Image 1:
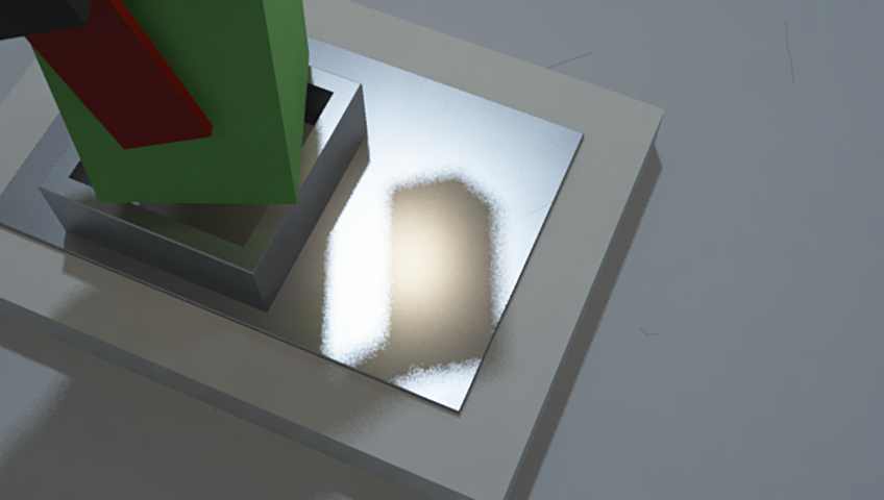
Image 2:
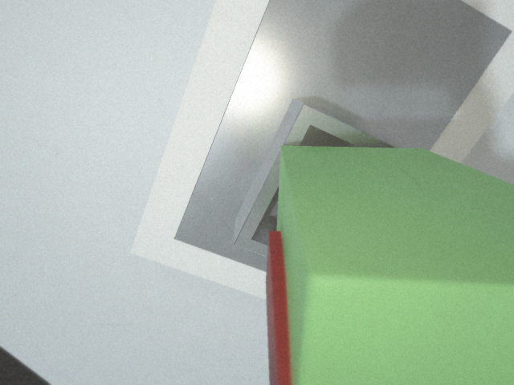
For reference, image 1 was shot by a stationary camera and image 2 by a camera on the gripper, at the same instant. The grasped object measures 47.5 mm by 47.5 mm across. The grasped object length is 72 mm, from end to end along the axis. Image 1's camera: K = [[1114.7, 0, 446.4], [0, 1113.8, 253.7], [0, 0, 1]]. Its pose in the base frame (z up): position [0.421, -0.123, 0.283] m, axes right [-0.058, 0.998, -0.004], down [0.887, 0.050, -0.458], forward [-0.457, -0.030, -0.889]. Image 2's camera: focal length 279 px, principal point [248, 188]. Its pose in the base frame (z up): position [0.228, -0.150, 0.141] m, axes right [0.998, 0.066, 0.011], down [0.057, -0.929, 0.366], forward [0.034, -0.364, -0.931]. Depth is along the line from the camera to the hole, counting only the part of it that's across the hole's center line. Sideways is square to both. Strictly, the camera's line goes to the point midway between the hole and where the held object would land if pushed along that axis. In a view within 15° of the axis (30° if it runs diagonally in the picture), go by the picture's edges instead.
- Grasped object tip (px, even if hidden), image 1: [209, 126]
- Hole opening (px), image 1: [203, 134]
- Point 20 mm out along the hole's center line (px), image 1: [187, 88]
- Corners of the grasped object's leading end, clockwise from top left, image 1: [131, 56], [306, 58], [294, 203], [102, 201]
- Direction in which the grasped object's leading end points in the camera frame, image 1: [-0.02, 0.52, 0.85]
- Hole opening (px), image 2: [336, 210]
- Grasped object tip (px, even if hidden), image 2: [341, 209]
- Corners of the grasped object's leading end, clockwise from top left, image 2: [282, 147], [419, 149], [394, 265], [276, 260]
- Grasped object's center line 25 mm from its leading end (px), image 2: [363, 245]
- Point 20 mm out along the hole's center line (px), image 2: [354, 237]
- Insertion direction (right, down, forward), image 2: [-0.01, -0.37, 0.93]
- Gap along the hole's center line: 4.2 mm
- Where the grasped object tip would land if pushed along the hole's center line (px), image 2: [338, 205]
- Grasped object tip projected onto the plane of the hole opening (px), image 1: [212, 136]
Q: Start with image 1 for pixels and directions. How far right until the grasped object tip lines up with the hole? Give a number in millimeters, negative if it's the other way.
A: -1.9
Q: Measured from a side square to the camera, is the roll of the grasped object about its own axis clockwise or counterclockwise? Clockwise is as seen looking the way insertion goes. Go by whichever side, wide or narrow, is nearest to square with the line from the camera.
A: Clockwise
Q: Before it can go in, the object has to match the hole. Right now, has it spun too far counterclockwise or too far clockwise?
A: counterclockwise
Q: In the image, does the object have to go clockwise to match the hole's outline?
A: Yes.
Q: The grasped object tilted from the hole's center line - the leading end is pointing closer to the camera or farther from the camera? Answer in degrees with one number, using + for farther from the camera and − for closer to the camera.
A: -3
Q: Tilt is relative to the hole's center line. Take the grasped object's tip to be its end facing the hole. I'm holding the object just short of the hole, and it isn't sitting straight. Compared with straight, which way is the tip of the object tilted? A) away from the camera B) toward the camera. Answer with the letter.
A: B
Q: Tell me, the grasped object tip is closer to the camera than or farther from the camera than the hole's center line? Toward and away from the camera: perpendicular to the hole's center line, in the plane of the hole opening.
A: Closer
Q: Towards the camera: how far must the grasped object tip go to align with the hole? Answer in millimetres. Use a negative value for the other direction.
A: -1.4
